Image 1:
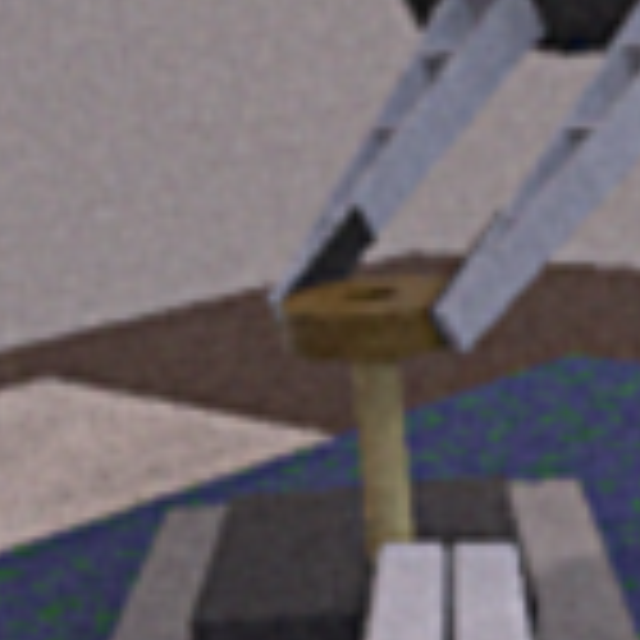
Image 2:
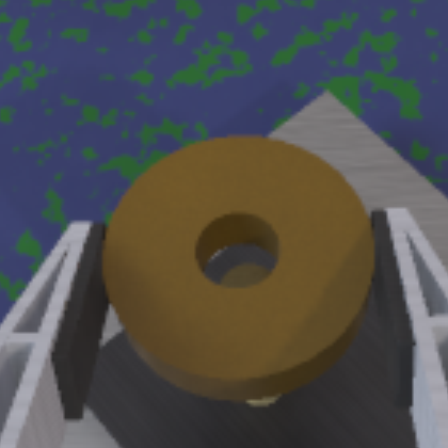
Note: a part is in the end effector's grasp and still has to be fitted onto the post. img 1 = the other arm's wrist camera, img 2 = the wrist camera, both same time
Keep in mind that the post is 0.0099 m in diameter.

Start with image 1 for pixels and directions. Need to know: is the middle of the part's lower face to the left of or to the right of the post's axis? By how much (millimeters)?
0.5 mm right

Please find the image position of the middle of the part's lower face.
(375,340)

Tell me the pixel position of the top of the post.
(374,361)

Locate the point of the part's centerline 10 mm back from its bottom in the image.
(371,295)

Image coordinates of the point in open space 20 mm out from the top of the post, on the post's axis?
(367,270)

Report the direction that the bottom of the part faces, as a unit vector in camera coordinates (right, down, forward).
[0.08, 0.96, 0.25]

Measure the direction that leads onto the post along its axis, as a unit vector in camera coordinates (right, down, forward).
[0.07, 0.97, 0.23]

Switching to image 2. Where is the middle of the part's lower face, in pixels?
(242,279)

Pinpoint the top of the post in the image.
(248,292)

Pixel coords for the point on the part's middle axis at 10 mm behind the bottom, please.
(237,249)

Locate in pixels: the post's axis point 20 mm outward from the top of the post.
(240,234)

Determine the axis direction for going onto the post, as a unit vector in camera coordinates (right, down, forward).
[0.05, 0.40, 0.91]

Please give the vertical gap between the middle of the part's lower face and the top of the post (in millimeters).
4.8

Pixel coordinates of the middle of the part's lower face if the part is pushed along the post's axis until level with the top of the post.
(244,291)

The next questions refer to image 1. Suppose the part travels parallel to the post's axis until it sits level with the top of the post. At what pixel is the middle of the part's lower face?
(377,361)
